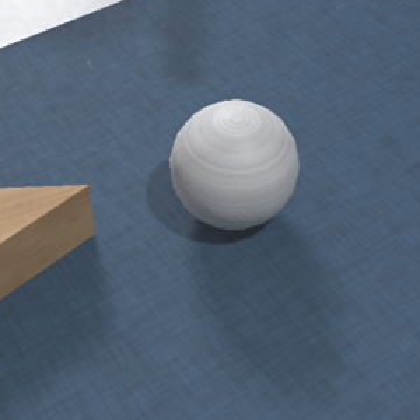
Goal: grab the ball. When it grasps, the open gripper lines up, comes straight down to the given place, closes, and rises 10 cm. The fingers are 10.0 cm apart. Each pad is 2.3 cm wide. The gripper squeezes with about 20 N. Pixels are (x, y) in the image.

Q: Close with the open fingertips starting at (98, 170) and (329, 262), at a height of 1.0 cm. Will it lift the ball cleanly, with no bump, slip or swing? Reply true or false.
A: true
